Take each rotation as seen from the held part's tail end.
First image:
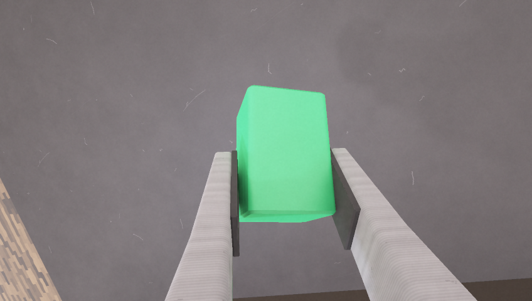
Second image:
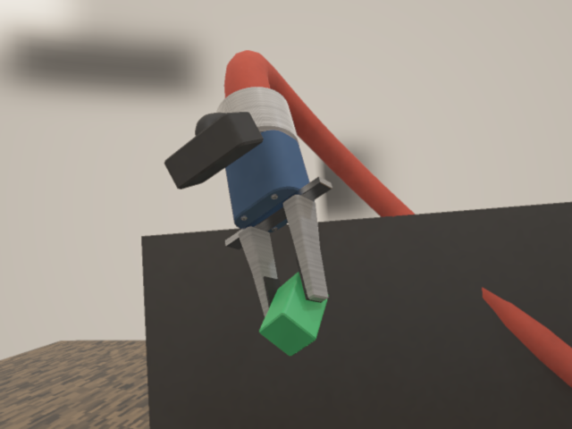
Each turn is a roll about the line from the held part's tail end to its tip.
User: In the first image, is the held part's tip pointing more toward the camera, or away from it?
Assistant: Away
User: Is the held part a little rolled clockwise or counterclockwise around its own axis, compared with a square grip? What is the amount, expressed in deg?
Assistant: Clockwise, 10.4°
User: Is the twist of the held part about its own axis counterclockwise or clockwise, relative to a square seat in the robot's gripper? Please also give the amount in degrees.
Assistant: Clockwise, 10.4°
